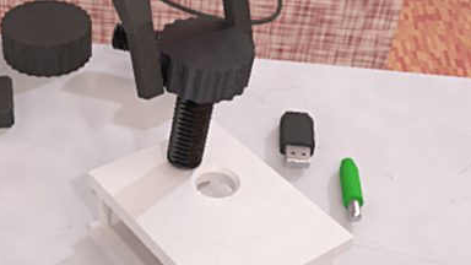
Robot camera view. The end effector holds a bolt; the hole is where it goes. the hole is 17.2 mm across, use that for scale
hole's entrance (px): (215, 181)
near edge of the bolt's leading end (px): (182, 169)
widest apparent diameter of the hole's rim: 40 px
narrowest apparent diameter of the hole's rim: 26 px
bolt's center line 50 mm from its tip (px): (202, 63)
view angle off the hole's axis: 49 degrees
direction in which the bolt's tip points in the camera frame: [-0.10, 0.73, 0.68]
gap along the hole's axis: 3.6 mm
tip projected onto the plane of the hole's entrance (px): (183, 165)
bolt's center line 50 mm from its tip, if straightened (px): (192, 61)

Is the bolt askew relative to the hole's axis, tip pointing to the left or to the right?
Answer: left

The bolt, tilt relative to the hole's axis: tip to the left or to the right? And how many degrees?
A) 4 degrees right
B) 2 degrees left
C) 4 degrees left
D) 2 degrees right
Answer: C

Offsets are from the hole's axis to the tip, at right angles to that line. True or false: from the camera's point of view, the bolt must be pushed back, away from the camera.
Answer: False

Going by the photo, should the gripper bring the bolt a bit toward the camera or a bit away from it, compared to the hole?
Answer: A bit toward the camera, 8.1 mm.
